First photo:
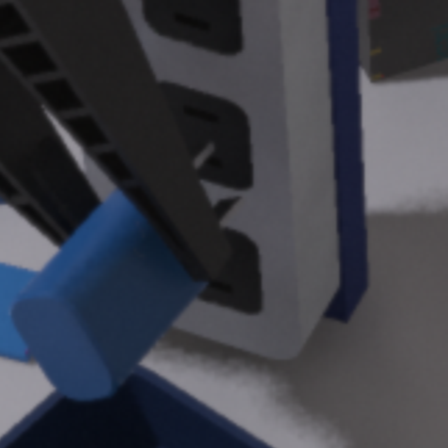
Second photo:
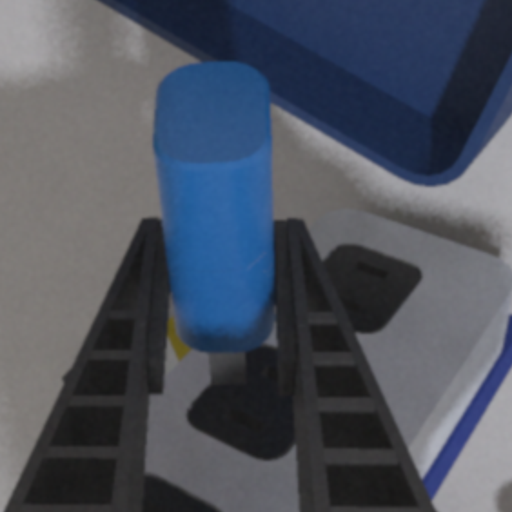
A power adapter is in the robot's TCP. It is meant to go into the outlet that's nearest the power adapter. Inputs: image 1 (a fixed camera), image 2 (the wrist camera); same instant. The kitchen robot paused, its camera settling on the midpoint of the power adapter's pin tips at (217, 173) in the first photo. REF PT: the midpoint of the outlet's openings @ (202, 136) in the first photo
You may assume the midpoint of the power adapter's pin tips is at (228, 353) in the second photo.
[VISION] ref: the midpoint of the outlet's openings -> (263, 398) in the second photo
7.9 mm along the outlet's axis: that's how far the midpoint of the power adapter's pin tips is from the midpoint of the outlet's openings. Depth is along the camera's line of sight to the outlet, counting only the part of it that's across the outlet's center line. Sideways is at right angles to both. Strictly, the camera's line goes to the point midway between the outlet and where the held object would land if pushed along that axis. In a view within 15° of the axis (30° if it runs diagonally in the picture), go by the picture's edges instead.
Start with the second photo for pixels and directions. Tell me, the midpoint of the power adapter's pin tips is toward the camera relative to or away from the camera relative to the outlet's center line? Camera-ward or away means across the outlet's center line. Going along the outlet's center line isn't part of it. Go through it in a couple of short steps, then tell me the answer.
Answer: The second photo: leading end at (228, 353), outlet at (263, 398)
The first photo: leading end at (217, 173), outlet at (202, 136)
Let g be the gap along the axis, d the offset away from the second photo's camera, and s the offset to the right in the second photo
s ≈ -6.3 mm
In the second photo it looks 7.9 mm out along the axis: 0.69 g + 0.72 d + 0.02 s = 7.9
In the first photo it looks 6.3 mm across the axis (right is positive): 0.84 d - 0.54 s = 6.3
Solving: g = 8.0 mm, d = 3.4 mm
=> away

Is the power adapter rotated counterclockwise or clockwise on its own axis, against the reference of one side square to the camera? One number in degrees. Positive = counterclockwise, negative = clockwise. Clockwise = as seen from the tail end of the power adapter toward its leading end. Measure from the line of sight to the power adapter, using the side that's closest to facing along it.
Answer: -3

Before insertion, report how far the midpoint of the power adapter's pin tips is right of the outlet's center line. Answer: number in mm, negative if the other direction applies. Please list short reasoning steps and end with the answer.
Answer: Leading end at (228, 353), outlet at (263, 398)
Gap along the axis ≈ 7.9 mm
Pushed straight in, it lands at (229, 384)
Its miss has a component of 34.0 px left
Scale that way ≈ 5.38 px/mm
Offset = 34.0 / 5.38 = 6.3 mm
=> -6.3

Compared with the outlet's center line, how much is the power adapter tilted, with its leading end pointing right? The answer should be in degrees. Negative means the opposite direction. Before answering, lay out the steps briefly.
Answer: Leading end at (228, 353)
50 mm back along its center line: (214, 145)
If it were straight, that would be at (224, 115)
The difference has a component of 9.1 px left
At about 6.66 px/mm, that's 9.1 / 6.66 = 1.4 mm
Its tail end leans asin(1.4 / 50) = 2° that way, so its leading end points right
=> 2

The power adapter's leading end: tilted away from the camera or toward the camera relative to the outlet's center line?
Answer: away

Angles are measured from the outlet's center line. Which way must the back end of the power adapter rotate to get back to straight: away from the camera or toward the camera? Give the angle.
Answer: Away from the camera, 9°

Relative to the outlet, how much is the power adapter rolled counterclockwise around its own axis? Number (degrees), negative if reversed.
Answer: 33

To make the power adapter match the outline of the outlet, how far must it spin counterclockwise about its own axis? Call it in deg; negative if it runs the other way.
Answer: -33
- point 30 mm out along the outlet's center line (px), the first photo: (131, 243)
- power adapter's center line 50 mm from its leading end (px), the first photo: (80, 327)
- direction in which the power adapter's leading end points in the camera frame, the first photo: [0.40, -0.53, 0.75]
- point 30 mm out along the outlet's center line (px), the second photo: (264, 271)
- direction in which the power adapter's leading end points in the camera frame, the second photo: [0.05, 0.70, 0.71]
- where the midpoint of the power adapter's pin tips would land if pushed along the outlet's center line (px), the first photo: (236, 145)
